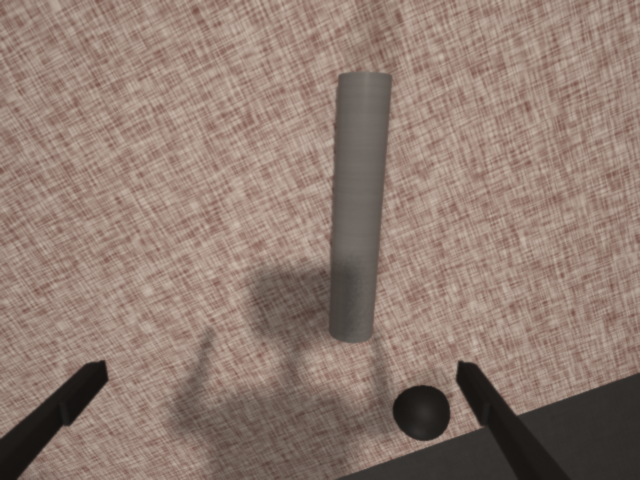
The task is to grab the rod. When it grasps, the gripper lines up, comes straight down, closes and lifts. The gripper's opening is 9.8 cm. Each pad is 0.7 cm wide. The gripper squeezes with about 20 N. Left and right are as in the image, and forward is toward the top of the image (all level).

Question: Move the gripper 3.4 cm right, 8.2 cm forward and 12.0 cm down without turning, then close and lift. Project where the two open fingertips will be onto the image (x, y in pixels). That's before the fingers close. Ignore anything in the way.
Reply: (271, 97) and (455, 97)

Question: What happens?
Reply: It's held firmly, and lifts cleanly.

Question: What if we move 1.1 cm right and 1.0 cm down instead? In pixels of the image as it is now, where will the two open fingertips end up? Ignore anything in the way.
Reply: (160, 349) and (479, 350)

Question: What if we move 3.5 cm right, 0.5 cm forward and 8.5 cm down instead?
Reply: (270, 254) and (465, 254)
